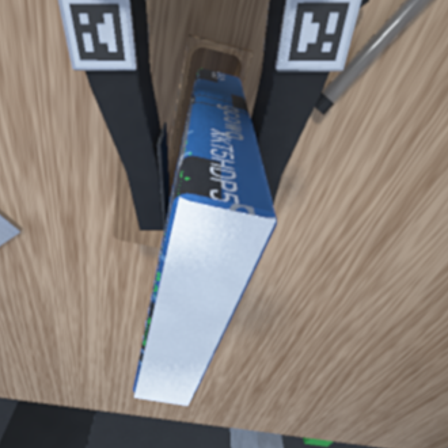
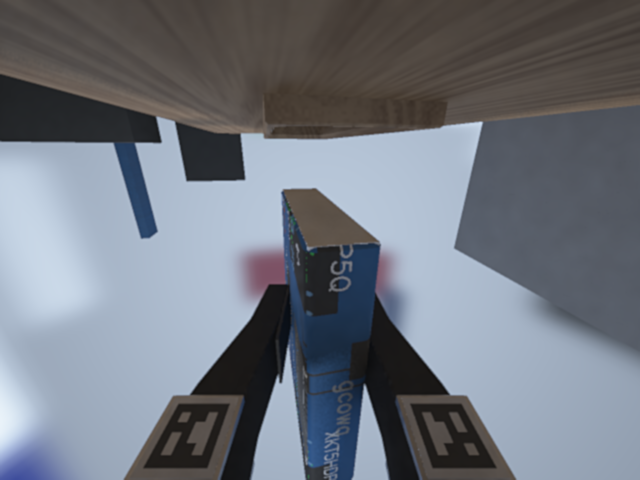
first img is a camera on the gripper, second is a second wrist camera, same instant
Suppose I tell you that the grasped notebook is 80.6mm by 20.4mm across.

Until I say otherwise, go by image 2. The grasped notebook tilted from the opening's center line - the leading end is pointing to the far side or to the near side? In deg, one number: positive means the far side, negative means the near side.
0
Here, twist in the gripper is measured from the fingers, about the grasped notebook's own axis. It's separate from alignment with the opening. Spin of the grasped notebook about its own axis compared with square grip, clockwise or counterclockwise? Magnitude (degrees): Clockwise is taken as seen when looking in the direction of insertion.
Clockwise, 13 degrees
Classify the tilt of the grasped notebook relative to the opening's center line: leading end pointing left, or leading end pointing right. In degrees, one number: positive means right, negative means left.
1
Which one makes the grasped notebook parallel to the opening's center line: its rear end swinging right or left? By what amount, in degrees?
Right, 1 degree
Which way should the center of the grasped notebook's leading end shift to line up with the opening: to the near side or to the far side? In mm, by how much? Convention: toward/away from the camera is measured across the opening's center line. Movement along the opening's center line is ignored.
Near side, 1.2 mm
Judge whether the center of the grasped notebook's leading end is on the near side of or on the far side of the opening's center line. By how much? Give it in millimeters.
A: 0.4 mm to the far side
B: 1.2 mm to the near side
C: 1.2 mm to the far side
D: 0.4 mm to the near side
C
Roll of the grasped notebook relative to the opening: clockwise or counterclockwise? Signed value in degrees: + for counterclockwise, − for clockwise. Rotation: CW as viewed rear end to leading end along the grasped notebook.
0
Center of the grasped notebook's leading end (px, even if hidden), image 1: (199, 157)
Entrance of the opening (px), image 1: (199, 136)
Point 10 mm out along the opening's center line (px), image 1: (198, 143)
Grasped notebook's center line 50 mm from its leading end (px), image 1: (194, 212)
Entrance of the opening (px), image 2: (311, 136)
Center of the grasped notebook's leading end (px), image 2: (313, 206)
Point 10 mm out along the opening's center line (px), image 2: (311, 165)
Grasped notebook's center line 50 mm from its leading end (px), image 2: (313, 310)
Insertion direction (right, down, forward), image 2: [0.00, -0.93, -0.37]
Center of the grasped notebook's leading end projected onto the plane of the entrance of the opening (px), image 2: (313, 136)
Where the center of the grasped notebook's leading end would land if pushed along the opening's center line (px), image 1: (200, 138)
